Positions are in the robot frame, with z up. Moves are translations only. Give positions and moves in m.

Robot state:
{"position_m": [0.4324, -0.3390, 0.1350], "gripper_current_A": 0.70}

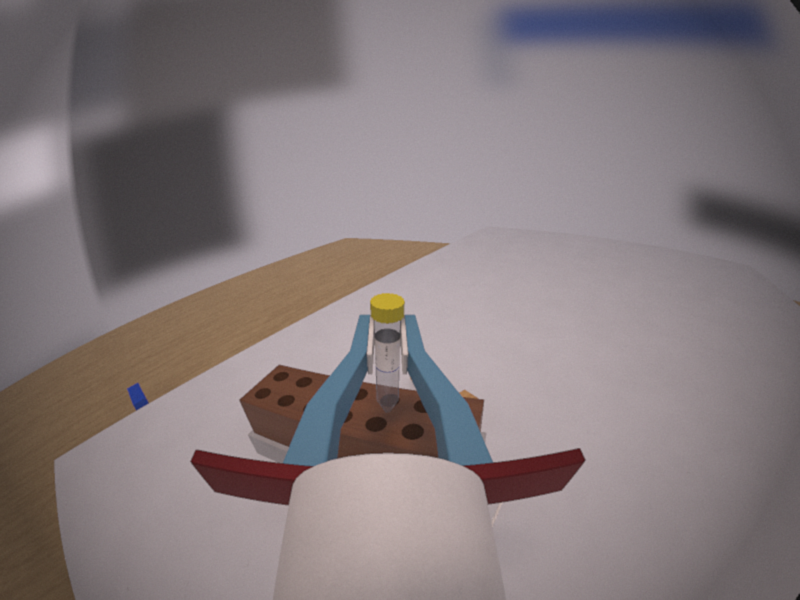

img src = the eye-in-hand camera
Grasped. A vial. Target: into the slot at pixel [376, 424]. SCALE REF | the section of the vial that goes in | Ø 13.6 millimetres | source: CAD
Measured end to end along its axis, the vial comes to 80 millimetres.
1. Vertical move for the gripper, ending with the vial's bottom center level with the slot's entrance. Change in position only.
[0.0000, 0.0000, -0.0087]

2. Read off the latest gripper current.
0.70 A
